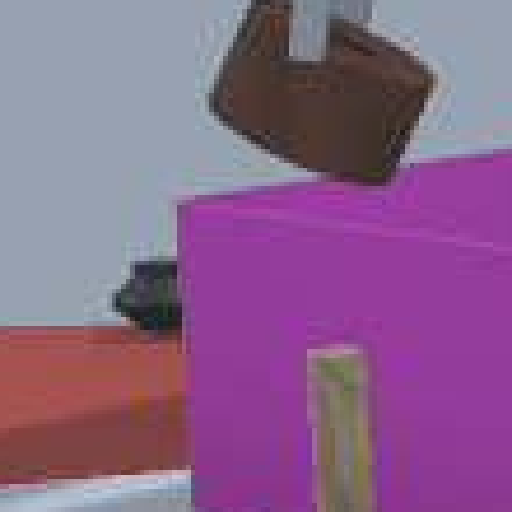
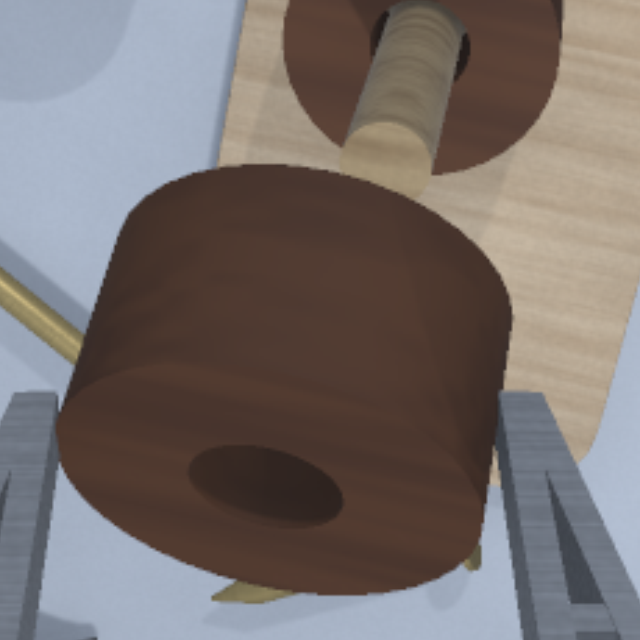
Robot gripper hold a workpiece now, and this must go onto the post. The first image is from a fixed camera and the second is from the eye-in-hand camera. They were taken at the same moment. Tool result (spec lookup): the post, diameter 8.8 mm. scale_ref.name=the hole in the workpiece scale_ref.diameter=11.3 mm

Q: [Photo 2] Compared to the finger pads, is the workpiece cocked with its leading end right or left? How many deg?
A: 11.8° right
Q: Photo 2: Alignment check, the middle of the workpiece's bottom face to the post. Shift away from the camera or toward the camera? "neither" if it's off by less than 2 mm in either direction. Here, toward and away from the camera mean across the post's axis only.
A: away
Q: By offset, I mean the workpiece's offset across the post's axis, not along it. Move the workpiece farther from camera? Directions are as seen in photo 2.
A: Yes
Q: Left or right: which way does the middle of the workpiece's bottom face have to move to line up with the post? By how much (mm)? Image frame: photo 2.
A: 2.8 mm right
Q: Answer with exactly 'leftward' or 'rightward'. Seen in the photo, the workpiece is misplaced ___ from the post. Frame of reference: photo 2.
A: leftward
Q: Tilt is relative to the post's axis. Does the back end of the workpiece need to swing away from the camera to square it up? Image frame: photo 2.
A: No
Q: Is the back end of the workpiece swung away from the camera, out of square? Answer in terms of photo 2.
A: Yes
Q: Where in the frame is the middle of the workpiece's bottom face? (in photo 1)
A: (299, 140)
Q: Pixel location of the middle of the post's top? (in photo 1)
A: (335, 352)
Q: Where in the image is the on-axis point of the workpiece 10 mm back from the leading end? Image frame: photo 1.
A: (324, 82)
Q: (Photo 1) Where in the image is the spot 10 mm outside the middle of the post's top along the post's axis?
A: (331, 287)
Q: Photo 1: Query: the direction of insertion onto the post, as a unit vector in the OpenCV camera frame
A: [0.06, 1.00, -0.01]
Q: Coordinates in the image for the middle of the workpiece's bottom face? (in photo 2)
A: (312, 291)
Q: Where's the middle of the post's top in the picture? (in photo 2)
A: (385, 165)
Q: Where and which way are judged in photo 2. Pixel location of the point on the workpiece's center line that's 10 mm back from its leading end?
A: (285, 401)
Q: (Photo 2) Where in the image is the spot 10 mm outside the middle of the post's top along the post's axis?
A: (372, 209)
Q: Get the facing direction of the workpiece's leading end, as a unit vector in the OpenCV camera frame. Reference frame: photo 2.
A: [0.21, -0.72, 0.67]
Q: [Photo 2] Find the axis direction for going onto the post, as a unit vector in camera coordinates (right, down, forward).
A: [0.17, -0.32, 0.93]
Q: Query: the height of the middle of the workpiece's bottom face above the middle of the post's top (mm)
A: 33.2
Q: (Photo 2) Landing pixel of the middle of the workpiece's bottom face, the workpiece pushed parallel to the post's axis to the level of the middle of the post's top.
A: (365, 130)
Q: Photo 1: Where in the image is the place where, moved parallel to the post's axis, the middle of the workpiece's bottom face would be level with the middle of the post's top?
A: (311, 355)
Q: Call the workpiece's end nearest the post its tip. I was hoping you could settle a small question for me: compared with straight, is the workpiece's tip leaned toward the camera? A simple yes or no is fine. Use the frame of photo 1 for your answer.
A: No
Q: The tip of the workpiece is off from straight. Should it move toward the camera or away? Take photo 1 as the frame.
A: toward
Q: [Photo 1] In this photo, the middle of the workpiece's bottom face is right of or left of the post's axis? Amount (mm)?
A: 3.7 mm left
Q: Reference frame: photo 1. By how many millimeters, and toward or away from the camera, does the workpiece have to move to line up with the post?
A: 1.4 mm away from the camera.
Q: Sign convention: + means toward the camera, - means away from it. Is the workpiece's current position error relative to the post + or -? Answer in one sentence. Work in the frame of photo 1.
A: The error is +.
